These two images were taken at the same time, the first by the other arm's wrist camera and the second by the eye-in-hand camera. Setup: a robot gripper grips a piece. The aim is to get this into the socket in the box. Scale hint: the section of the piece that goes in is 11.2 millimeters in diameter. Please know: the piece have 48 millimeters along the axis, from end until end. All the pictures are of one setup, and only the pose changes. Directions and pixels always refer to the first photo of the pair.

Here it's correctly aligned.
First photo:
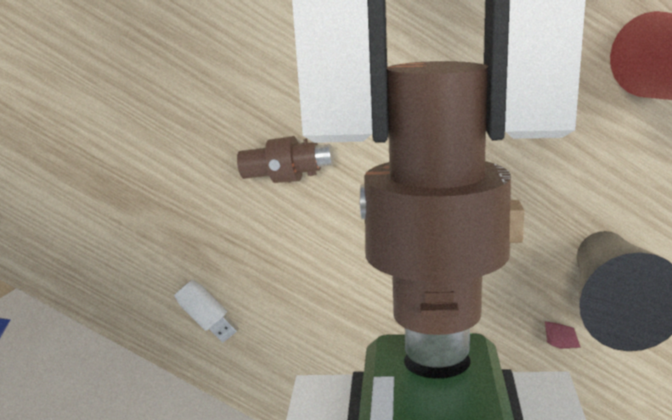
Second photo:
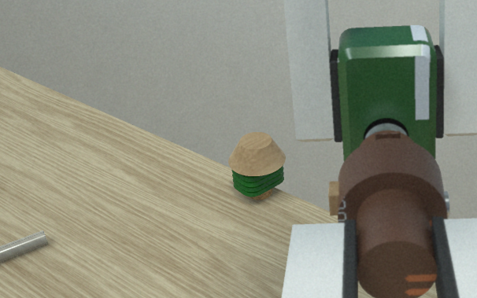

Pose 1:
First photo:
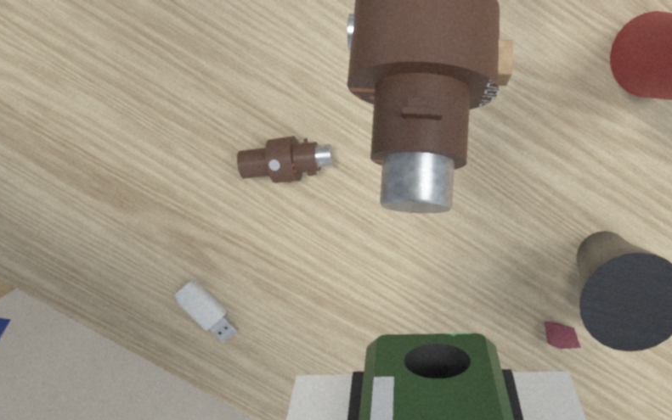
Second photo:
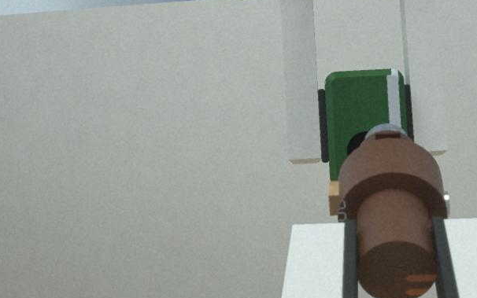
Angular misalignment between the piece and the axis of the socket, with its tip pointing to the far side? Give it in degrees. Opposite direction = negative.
-28

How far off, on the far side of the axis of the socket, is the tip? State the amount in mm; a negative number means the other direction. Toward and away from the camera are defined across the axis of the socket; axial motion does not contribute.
-4

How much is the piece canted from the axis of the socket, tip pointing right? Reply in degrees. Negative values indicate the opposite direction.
-4
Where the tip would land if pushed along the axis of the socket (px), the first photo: [418, 371]
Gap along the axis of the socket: 29 mm

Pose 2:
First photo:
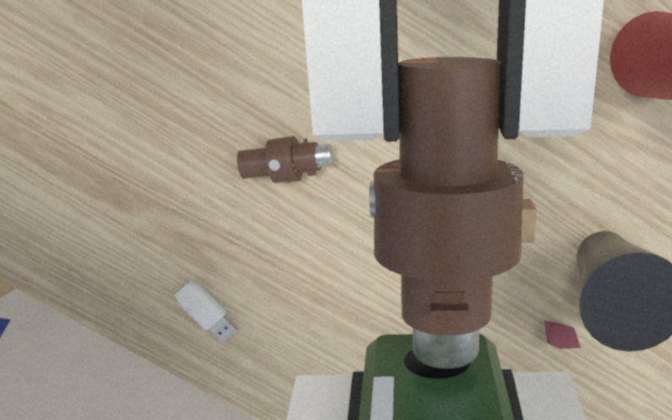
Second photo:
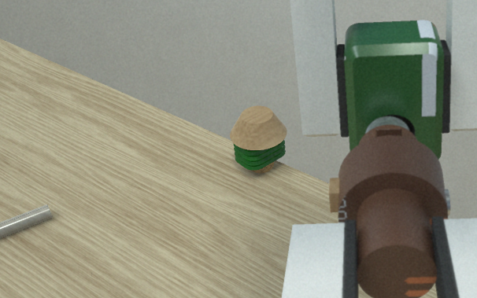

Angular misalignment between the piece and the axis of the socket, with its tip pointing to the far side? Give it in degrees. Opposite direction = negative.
0

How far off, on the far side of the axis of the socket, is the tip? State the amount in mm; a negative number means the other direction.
-2

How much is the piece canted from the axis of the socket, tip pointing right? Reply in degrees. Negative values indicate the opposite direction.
0
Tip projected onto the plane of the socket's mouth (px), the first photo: [445, 365]
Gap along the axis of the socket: 3 mm

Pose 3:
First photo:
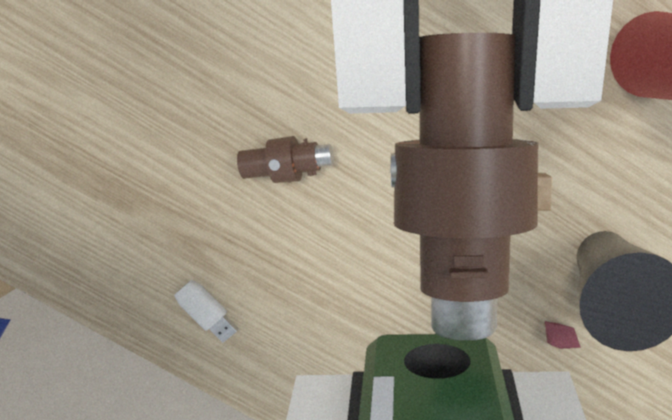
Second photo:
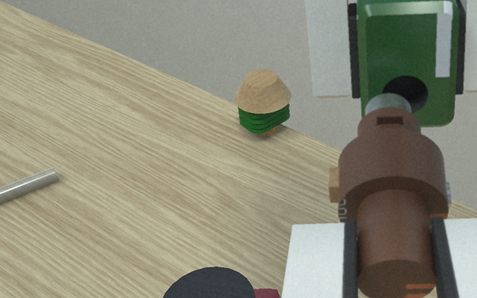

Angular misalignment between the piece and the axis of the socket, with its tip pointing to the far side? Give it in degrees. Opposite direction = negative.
-9

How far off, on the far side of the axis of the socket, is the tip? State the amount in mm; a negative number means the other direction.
0
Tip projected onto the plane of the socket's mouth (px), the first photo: [463, 359]
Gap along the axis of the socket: 6 mm
